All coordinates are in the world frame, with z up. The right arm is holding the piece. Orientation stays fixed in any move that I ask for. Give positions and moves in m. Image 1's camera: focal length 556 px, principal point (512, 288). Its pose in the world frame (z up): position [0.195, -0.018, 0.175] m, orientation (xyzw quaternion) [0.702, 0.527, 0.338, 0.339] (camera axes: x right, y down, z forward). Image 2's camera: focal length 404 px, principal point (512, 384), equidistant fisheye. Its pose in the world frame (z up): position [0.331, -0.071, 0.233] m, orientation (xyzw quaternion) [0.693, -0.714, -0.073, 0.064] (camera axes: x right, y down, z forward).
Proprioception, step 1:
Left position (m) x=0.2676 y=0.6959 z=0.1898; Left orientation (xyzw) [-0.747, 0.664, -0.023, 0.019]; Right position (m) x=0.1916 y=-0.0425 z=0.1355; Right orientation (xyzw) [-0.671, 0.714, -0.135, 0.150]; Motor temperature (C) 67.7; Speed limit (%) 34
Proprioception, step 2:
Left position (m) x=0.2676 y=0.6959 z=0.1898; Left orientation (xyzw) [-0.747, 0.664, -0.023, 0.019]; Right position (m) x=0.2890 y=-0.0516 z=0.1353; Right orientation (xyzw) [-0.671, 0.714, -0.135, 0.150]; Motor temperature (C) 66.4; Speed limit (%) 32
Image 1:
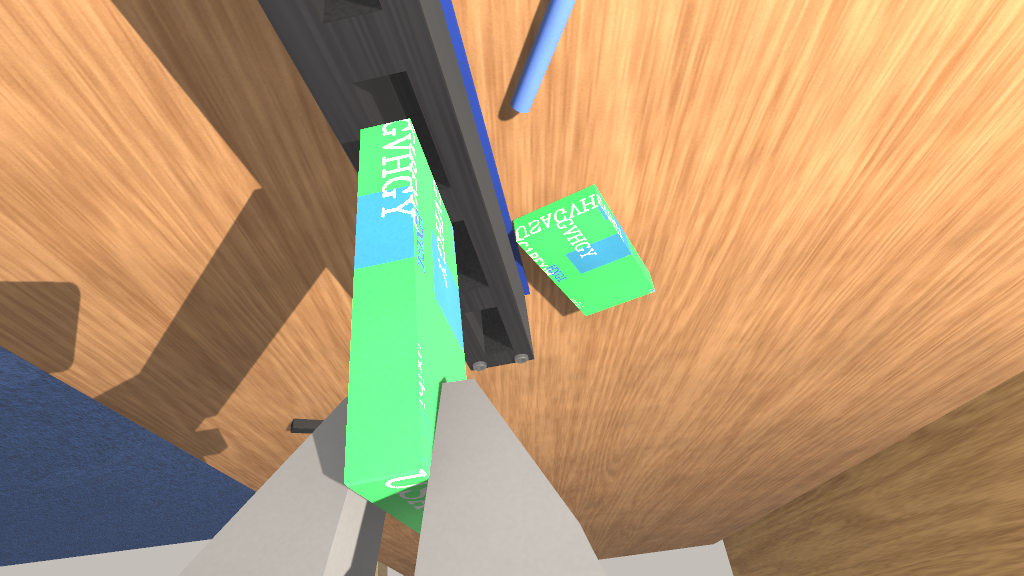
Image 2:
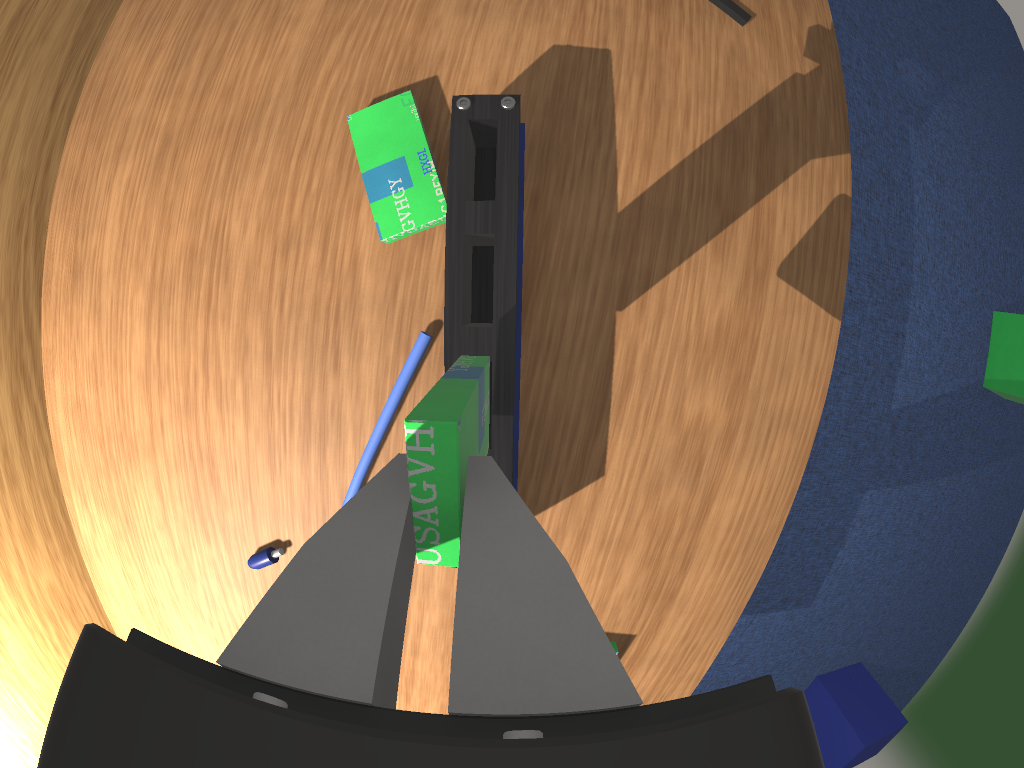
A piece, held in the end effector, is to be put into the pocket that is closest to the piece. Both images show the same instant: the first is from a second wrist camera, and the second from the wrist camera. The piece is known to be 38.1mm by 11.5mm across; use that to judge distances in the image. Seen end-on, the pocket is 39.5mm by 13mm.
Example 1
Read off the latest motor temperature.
66.4 C

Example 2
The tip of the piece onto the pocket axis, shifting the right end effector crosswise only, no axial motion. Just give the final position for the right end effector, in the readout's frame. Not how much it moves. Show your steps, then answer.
Now at x=0.2890 y=-0.0516 z=0.1353
Move by x=-0.0044 y=0.0006 z=0.0000
x: 0.2890 - 0.0044 = 0.2846
y: -0.0516 + 0.0006 = -0.0510
z: 0.1353 + 0.0000 = 0.1353
Final answer: x=0.2846 y=-0.0510 z=0.1353
